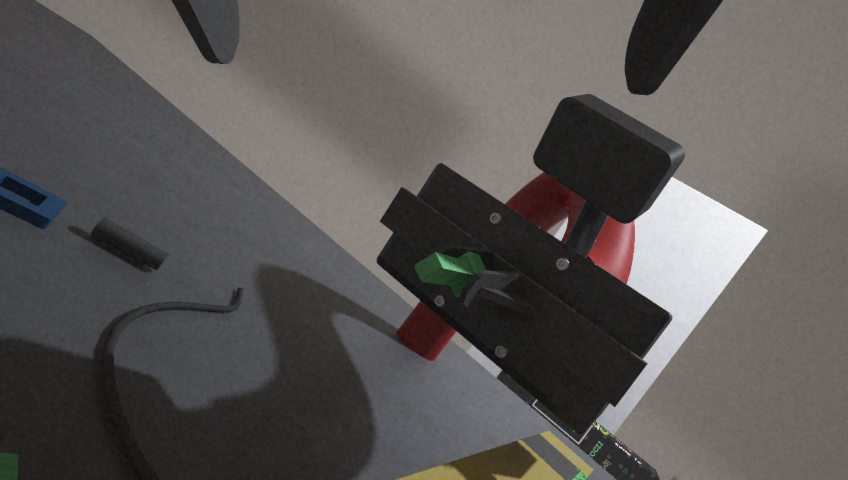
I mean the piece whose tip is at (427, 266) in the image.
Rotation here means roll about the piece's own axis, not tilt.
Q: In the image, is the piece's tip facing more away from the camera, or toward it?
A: toward
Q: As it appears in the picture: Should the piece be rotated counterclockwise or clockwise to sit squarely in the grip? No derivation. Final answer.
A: counterclockwise
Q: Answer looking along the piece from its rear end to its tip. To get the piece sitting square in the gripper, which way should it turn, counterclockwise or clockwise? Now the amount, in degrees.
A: 26° clockwise
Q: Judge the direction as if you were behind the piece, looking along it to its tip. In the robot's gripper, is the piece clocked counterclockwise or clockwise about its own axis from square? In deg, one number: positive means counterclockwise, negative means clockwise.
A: 26
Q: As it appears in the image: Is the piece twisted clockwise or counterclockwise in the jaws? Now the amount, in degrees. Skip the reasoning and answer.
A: 26° clockwise
